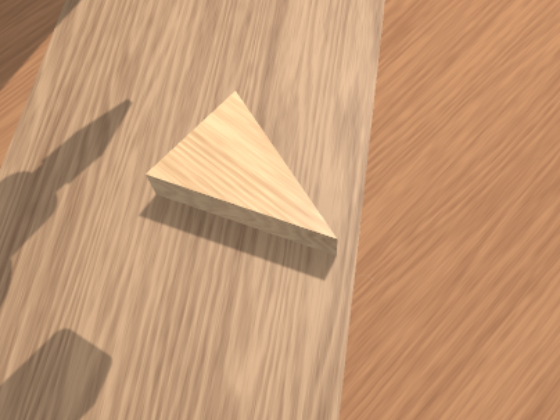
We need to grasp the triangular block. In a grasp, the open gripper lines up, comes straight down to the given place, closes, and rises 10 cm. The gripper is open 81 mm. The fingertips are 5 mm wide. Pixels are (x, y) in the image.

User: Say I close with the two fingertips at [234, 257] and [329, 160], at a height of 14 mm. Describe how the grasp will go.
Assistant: It's held firmly, and lifts cleanly.
